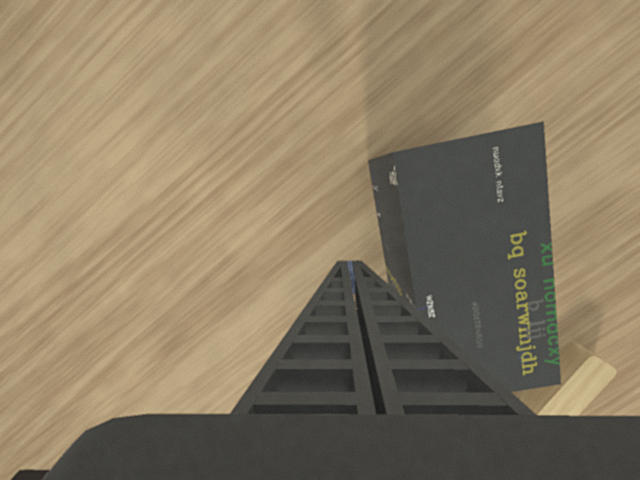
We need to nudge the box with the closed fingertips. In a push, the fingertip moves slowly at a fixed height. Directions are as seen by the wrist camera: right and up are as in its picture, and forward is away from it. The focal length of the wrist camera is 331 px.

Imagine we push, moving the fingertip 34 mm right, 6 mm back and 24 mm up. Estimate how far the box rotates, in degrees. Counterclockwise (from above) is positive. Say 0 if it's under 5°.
-22

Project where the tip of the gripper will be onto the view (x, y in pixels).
[420, 218]

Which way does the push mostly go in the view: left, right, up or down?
right

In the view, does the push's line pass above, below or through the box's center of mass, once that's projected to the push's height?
Above it

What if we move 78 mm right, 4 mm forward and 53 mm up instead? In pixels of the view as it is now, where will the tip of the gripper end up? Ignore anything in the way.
[501, 162]

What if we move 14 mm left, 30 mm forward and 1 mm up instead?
[321, 260]

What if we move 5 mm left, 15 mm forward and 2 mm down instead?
[337, 268]

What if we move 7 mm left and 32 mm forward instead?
[332, 262]

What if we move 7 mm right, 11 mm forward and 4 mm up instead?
[360, 256]

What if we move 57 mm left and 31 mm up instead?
[235, 204]
